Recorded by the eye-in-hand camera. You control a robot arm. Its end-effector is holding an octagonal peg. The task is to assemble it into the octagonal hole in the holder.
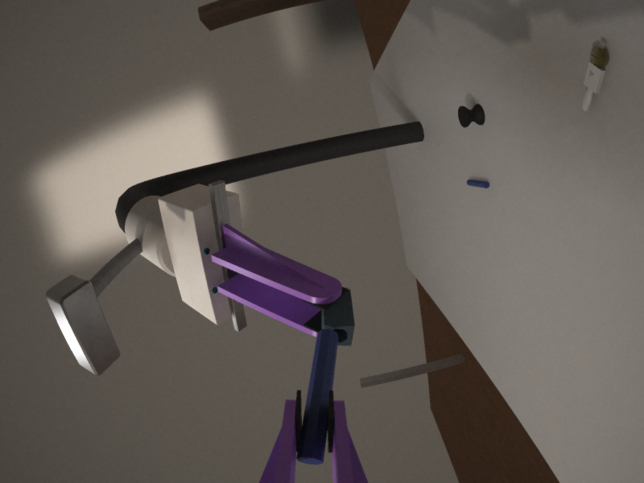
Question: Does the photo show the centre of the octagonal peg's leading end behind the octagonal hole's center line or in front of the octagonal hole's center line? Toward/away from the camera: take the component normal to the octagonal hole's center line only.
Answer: in front

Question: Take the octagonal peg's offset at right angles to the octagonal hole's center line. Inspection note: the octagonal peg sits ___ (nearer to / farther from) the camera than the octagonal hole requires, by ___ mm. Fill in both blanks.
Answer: Nearer to, 6.9 mm

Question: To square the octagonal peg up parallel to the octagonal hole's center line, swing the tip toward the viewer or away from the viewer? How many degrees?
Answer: 6° away

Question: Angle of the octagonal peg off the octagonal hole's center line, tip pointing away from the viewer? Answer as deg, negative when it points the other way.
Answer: -6

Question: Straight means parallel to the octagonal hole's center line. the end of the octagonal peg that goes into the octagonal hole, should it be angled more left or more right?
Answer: left

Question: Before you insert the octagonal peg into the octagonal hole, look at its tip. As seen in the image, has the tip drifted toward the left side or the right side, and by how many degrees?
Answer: The right side, 8 degrees
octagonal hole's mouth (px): (338, 335)
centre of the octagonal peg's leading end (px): (328, 335)
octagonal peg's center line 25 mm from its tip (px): (322, 375)
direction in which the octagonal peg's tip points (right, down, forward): [0.12, -0.59, 0.80]
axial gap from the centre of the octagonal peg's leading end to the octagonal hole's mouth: 5.6 mm
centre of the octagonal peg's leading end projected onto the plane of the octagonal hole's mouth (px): (327, 327)
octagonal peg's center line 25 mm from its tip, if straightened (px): (329, 372)
